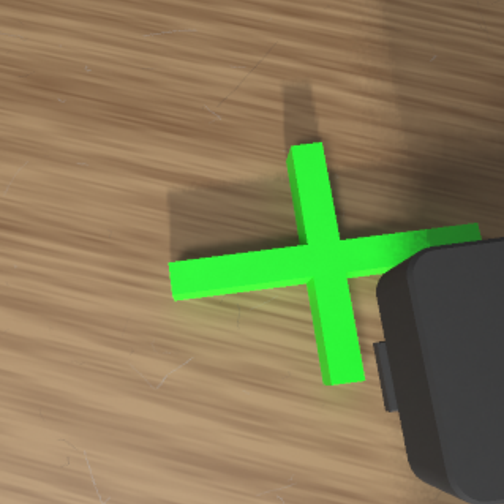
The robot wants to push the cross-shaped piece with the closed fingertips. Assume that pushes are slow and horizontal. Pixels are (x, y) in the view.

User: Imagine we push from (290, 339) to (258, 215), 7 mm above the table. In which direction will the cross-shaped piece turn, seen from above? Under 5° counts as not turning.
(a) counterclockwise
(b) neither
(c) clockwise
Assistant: c
